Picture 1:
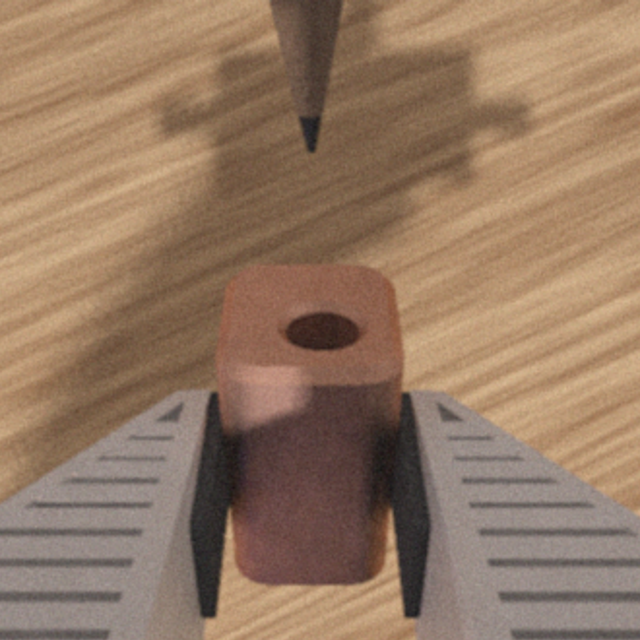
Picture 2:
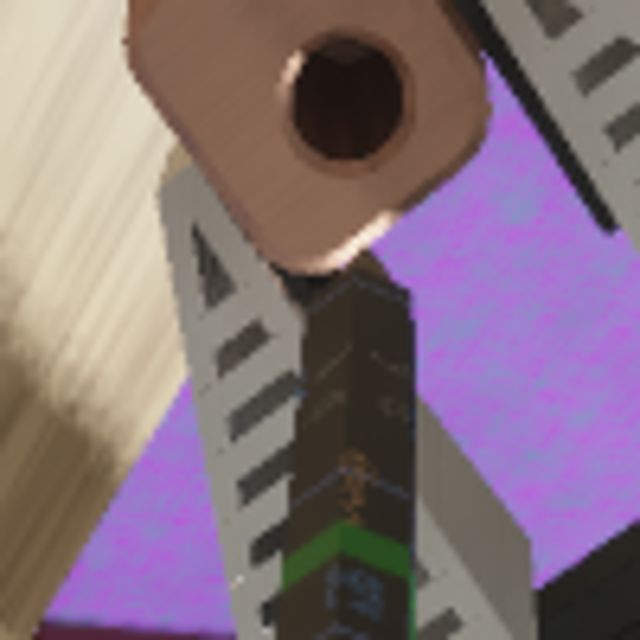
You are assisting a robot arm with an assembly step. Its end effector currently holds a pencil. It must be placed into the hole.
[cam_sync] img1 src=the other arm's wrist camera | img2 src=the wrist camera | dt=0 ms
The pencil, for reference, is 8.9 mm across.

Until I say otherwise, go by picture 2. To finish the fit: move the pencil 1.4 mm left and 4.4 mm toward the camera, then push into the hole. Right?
Yes. It's already straight, so go ahead.
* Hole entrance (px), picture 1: (322, 324)
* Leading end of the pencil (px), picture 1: (311, 151)
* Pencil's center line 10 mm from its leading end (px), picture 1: (308, 46)
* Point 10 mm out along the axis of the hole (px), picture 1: (323, 252)
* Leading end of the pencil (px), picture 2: (365, 250)
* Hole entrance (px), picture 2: (347, 104)
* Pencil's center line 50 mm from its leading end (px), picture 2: (352, 527)
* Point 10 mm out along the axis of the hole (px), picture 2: (346, 139)
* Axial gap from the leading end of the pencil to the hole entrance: 23.7 mm
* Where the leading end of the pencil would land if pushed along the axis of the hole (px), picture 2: (364, 159)
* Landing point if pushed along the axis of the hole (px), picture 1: (311, 344)
